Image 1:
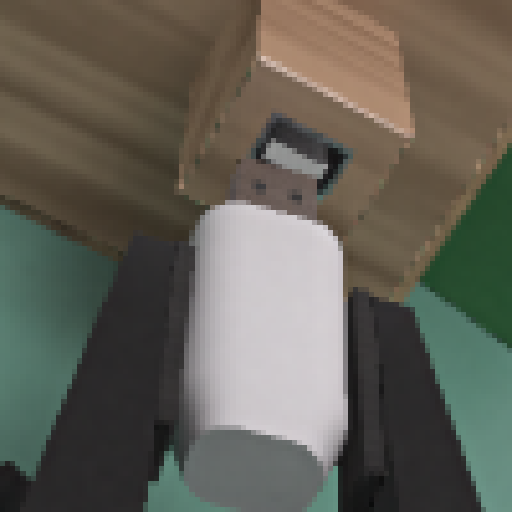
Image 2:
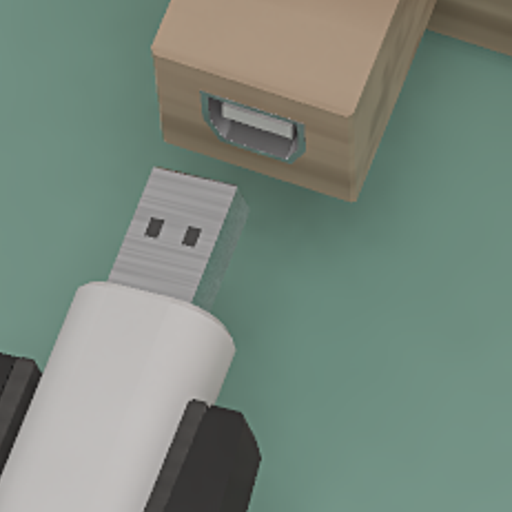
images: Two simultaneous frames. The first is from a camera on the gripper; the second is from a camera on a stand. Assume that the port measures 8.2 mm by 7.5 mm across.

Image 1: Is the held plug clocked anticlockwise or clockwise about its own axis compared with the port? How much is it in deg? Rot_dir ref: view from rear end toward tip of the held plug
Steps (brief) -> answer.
Across its tip, its midline runs from (230, 185) to (306, 207)
Matched to the port, that would run from (233, 178) to (303, 214)
So it's rolled about 12° anticlockwise
=> anticlockwise, 12°
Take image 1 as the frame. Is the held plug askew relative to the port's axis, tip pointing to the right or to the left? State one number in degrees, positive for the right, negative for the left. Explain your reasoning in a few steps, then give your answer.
Tip at (268, 196)
30 mm back along its center line: (259, 362)
If it were straight, that would be at (264, 351)
The difference has a component of 5.4 px to the left
At about 11.89 px/mm, that's 5.4 / 11.89 = 0.5 mm
Its rear end leans asin(0.5 / 30) = 1° that way, so its tip points to the right
=> +1
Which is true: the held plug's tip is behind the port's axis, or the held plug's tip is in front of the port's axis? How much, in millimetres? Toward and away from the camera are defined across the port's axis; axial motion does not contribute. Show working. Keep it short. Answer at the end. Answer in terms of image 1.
Image 1: tip at (268, 196), port at (294, 165)
Image 2: tip at (207, 193), port at (254, 129)
Let g be the gap along the axis, d the offset away from image 1's camera, and s the offset to the right in image 1
s ≈ -2.6 mm
In image 1 it looks 3.1 mm out along the axis: 0.42 g + 0.91 d + 0.02 s = 3.1
In image 2 it looks 6.7 mm out along the axis: 0.91 g + 0.31 d - 0.26 s = 6.7
Solving: g = 6.5 mm, d = 0.5 mm
=> behind, 0.5 mm
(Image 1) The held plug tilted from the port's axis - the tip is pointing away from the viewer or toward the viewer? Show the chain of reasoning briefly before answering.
If it were straight, the held plug would be seen about 26° from end-on
It's seen about 28° from end-on
Its rear end leans 28 - 26 = 2° away from the viewer, so its tip points toward the viewer
=> toward
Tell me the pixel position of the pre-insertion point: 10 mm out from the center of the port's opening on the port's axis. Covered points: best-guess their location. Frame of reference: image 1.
(294, 207)
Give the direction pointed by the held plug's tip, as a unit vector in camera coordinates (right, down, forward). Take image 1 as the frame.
[0.00, -0.50, 0.87]
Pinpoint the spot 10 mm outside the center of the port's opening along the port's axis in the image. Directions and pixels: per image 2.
(213, 228)
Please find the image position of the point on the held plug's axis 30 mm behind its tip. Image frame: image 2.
(83, 501)
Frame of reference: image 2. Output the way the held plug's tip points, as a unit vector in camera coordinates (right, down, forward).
[0.33, -0.89, 0.32]
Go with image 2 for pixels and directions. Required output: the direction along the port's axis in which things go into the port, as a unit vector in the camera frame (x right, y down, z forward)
[0.33, -0.87, 0.35]
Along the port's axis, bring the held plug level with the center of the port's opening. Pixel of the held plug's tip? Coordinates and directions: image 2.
(232, 131)
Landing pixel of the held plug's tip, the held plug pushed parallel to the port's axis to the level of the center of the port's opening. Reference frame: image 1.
(269, 169)
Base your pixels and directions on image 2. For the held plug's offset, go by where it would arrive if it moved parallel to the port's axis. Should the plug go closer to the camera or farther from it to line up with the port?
Closer
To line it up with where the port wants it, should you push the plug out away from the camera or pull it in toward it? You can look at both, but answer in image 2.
Pull in
